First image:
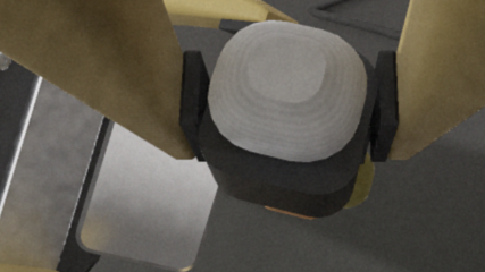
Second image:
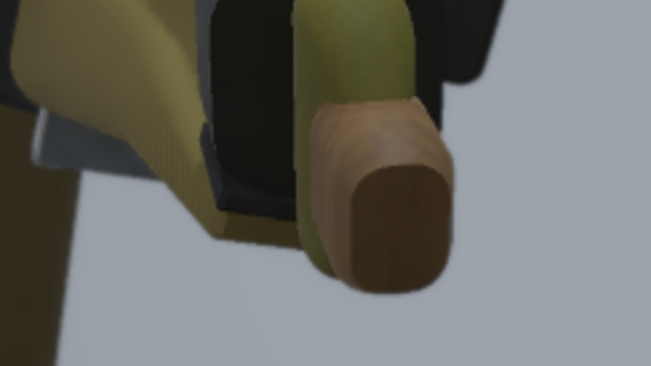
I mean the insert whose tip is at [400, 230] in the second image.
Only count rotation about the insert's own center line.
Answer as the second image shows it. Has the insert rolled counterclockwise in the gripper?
yes

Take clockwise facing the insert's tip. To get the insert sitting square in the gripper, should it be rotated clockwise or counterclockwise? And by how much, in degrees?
14° clockwise

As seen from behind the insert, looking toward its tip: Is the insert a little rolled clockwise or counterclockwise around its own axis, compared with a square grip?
clockwise
